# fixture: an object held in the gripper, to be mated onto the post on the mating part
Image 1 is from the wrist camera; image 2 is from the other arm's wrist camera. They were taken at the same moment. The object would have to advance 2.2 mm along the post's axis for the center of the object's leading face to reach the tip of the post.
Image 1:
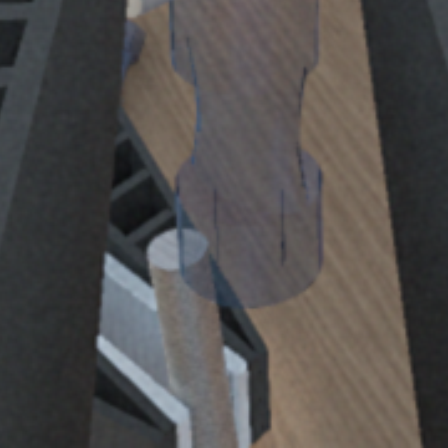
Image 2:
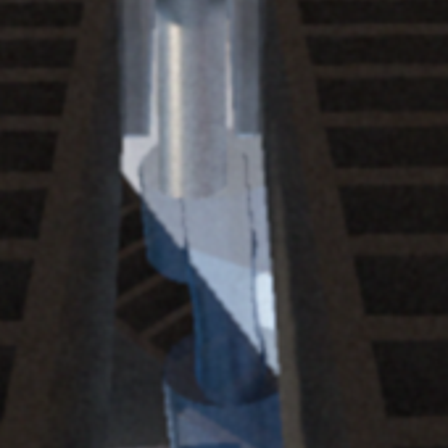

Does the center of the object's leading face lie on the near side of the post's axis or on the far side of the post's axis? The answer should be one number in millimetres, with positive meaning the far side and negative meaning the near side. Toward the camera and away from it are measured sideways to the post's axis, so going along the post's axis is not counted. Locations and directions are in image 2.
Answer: 10

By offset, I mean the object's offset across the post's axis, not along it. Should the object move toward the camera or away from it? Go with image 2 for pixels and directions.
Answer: toward

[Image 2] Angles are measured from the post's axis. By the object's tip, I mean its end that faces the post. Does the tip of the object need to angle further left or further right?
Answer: Further right

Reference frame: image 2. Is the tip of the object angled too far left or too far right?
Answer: Too far left

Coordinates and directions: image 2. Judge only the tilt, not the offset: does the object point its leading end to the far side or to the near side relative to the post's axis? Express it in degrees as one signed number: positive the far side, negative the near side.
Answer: -3

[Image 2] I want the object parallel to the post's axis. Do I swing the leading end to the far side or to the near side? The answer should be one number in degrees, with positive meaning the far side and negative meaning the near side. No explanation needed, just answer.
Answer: 3
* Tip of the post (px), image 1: (177, 248)
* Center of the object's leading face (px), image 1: (250, 260)
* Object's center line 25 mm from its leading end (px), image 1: (245, 56)
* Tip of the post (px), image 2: (192, 183)
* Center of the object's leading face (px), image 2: (211, 159)
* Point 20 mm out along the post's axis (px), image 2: (194, 363)
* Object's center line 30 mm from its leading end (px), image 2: (235, 400)
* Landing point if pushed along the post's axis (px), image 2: (211, 140)
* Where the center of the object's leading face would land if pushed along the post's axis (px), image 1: (253, 276)

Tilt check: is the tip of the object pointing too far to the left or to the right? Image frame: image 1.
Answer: left
